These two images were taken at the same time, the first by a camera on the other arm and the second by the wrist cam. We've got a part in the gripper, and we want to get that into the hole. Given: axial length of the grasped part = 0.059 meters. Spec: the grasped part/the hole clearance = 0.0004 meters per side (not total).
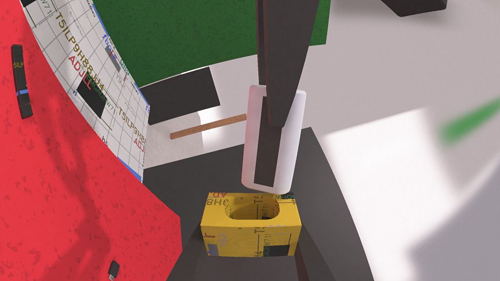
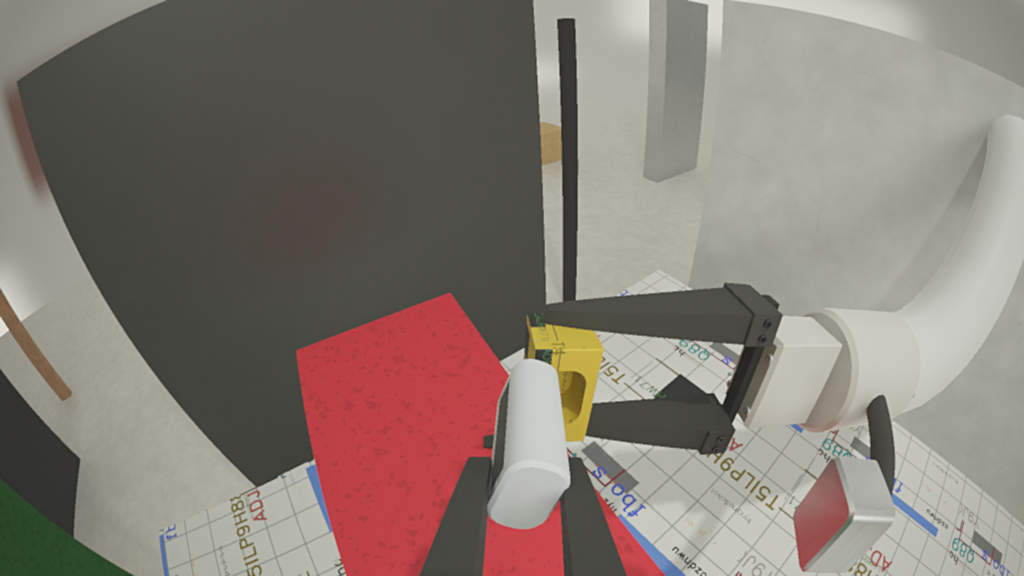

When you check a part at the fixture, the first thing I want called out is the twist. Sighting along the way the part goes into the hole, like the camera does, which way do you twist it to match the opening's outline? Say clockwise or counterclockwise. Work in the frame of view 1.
counterclockwise

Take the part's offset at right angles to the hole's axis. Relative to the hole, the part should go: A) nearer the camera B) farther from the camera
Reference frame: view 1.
A

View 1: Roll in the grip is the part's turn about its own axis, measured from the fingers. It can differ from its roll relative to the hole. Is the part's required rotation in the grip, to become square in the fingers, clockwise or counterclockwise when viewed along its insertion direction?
Counterclockwise

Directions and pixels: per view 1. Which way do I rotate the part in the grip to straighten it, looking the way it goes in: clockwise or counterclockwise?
counterclockwise

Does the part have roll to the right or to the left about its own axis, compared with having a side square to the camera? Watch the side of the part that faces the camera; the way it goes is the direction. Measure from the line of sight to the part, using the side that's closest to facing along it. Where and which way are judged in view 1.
left

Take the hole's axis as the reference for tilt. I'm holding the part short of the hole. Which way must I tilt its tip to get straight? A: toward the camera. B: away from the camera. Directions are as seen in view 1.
B

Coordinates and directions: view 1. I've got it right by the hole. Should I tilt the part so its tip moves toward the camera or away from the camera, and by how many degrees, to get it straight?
Tip away from the camera, 7°

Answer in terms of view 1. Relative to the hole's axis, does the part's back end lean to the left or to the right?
right
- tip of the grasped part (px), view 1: [265, 185]
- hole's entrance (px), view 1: [252, 207]
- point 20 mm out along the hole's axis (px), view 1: [252, 179]
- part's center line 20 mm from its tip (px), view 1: [270, 155]
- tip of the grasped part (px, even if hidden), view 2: [527, 390]
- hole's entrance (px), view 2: [561, 399]
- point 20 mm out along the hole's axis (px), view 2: [570, 432]
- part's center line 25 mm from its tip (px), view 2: [527, 428]
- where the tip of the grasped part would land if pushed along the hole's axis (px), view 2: [526, 384]
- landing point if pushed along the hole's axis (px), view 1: [265, 190]

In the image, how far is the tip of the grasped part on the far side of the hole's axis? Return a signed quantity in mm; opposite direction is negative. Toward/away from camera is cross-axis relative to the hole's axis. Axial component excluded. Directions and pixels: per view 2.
-13

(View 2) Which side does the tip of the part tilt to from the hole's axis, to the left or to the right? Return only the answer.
right
